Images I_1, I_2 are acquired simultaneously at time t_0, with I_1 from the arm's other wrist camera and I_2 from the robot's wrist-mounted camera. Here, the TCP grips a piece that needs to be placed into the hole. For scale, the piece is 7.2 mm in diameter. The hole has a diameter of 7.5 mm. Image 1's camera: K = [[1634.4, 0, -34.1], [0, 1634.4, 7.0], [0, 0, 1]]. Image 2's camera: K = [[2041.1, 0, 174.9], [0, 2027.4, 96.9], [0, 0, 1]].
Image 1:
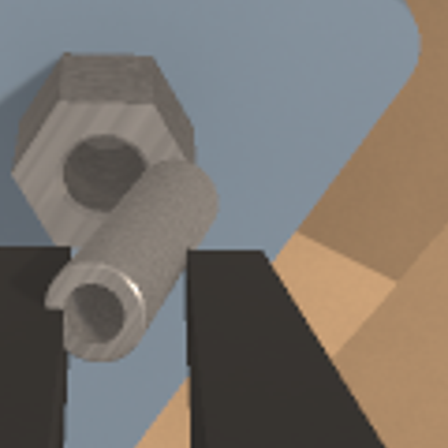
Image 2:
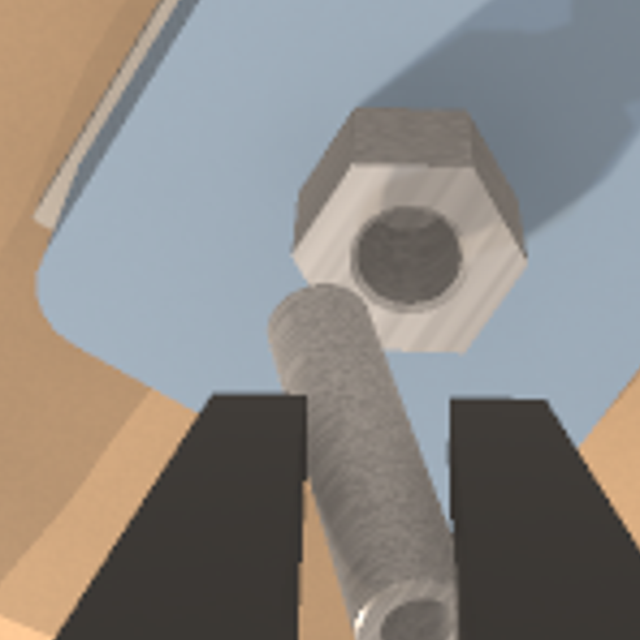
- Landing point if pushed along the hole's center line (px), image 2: [321, 279]
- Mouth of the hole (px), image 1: [104, 177]
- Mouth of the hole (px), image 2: [409, 260]
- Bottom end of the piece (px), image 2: [318, 326]
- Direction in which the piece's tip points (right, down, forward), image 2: [-0.13, -0.49, 0.86]
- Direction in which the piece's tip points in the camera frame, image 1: [0.31, -0.16, 0.94]
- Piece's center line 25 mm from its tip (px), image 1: [108, 294]
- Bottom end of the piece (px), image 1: [176, 200]
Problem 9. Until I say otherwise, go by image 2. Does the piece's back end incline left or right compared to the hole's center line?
Right
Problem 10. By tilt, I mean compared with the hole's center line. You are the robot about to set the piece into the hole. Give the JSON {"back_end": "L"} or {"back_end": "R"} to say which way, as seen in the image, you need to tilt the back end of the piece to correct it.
{"back_end": "L"}
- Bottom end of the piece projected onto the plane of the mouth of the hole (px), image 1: [174, 161]
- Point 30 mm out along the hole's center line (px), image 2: [415, 471]
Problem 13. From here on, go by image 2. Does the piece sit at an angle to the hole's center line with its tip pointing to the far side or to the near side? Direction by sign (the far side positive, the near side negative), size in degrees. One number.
-10
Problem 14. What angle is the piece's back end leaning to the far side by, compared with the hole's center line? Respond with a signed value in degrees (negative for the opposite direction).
10
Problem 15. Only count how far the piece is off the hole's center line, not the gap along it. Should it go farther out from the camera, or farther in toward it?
Farther in toward the camera, 1.7 mm.
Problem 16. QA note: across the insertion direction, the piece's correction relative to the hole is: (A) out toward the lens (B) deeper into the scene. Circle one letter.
A
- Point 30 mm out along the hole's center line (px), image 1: [97, 353]
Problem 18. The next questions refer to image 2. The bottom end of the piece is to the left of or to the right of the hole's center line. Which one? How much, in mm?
Left, 6.3 mm
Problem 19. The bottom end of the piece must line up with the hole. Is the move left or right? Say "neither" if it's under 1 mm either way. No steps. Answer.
Right
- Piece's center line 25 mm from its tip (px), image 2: [400, 576]
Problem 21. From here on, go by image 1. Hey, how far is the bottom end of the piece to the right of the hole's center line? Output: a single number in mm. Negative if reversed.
6.3
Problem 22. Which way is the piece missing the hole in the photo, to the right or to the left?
It's missing it to the right.
